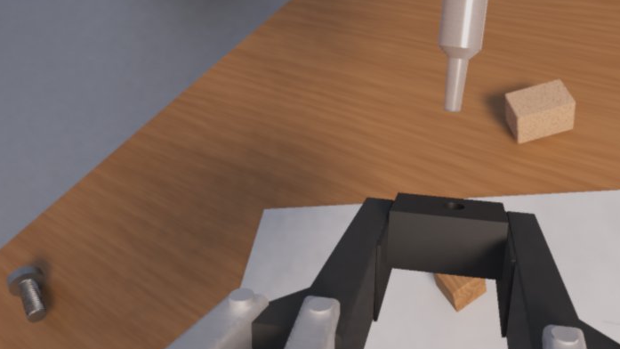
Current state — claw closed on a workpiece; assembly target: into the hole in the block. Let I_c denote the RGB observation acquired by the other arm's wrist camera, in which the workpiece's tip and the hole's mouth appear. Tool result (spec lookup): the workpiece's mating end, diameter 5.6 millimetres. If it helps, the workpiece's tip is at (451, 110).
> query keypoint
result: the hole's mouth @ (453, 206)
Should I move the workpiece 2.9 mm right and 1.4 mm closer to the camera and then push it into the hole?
No. Swing the workpiece's tail end 2° left, pivoting on its tip. Then make that move, and guide it straight in.
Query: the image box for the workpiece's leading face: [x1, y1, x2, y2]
[443, 108, 459, 111]
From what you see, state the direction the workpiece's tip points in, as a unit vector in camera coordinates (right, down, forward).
[-0.10, 0.98, 0.19]
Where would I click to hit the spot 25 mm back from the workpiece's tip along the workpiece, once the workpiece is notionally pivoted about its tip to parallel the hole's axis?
(459, 16)
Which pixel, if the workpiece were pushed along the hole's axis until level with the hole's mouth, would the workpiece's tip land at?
(443, 203)
